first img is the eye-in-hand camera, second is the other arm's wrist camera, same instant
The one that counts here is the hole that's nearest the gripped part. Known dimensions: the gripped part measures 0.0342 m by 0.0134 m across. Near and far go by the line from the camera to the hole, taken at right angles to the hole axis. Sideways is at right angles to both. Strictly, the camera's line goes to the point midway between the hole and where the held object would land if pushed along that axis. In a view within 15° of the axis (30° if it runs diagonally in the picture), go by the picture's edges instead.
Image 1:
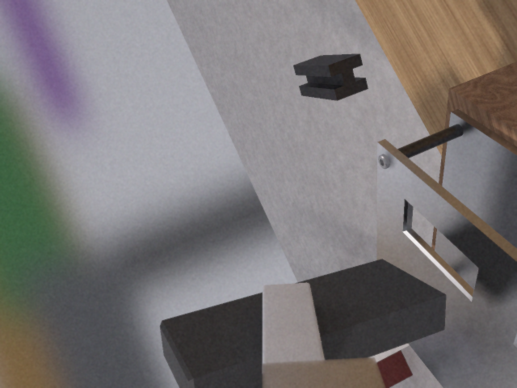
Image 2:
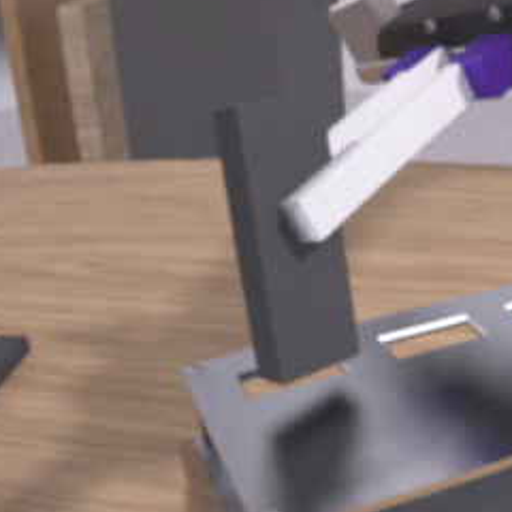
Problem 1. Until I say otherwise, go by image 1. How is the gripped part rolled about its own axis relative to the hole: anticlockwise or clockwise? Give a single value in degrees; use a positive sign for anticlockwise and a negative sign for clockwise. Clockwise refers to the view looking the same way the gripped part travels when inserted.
20.6

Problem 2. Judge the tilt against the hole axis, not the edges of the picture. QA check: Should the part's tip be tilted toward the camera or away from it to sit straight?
The tip should be tilted 13.0° toward the camera.

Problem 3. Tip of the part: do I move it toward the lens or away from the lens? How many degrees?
Toward the lens, 13.0°

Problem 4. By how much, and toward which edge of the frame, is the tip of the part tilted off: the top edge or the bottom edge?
7.2° toward the bottom edge

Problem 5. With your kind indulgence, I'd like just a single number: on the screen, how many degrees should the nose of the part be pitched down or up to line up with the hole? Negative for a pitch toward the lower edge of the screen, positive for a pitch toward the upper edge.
+7.2°

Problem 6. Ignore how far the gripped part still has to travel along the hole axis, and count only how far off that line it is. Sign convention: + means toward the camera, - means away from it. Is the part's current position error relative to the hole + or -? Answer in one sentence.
The error is -.
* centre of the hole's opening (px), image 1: x=436, y=247
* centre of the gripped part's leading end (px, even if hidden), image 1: x=413, y=291
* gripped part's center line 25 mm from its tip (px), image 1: x=357, y=308
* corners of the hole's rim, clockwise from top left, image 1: x=406, y=202, x=476, y=268, x=470, y=298, x=404, y=231
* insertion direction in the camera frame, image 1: [0.90, -0.37, 0.21]
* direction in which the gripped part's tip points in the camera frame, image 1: [0.91, -0.18, 0.38]
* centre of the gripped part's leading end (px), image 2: x=310, y=368
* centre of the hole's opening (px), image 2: x=293, y=373
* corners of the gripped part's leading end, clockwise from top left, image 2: x=264, y=380, x=335, y=352, x=356, y=356, x=284, y=385
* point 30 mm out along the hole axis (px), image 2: x=284, y=299
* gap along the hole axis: 10 mm
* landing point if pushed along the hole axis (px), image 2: x=313, y=393
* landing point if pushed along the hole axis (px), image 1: x=436, y=279

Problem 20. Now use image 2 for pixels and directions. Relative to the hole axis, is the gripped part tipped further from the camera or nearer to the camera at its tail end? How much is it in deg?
14.4 deg further

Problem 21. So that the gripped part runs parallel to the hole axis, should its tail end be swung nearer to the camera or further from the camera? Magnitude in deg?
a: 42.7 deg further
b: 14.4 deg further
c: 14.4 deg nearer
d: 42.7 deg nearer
c
